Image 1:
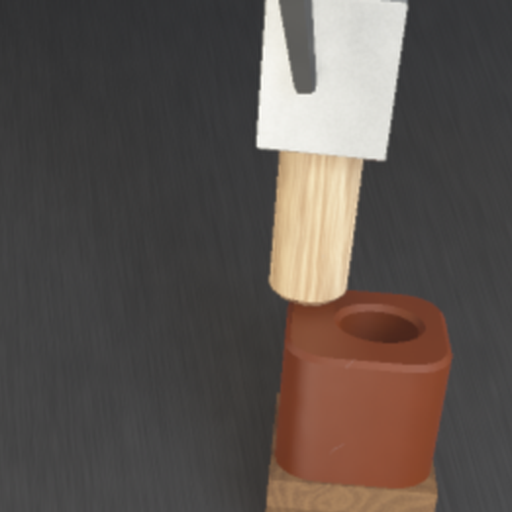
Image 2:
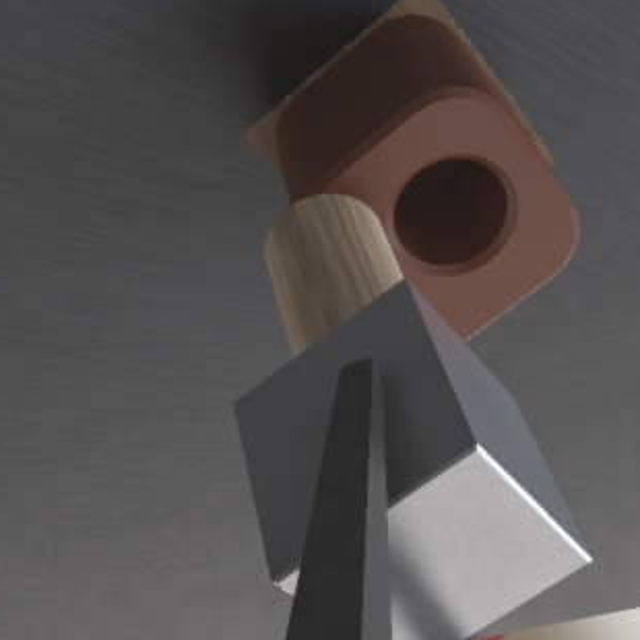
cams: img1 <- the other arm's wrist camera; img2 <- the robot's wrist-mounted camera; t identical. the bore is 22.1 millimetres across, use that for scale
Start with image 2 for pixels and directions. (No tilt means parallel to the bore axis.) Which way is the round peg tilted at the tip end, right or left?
Left
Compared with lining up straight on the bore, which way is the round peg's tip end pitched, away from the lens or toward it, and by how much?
Toward the lens, 4.0°
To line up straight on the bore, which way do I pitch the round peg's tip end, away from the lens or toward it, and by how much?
Away from the lens, 4.0°
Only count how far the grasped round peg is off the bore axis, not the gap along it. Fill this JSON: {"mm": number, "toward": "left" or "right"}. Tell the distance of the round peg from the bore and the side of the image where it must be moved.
{"mm": 24.0, "toward": "right"}
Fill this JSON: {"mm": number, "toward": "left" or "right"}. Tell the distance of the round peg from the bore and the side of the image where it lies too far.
{"mm": 24.0, "toward": "left"}
